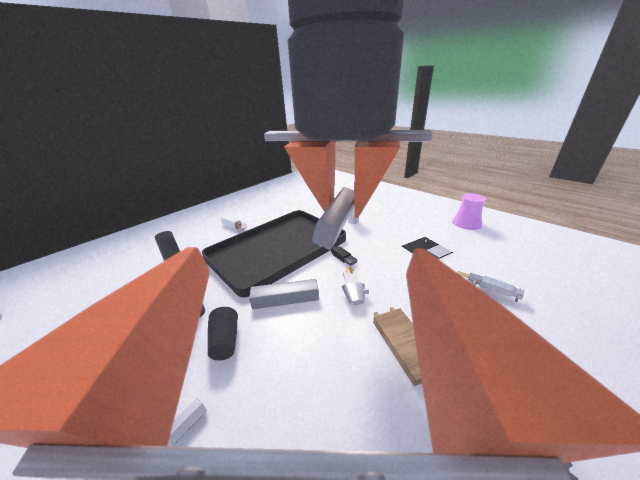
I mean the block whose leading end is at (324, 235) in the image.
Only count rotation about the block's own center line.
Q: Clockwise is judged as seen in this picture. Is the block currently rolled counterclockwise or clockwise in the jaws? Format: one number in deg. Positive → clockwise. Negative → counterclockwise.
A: 17.6

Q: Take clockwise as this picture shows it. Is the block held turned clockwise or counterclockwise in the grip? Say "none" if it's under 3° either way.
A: clockwise
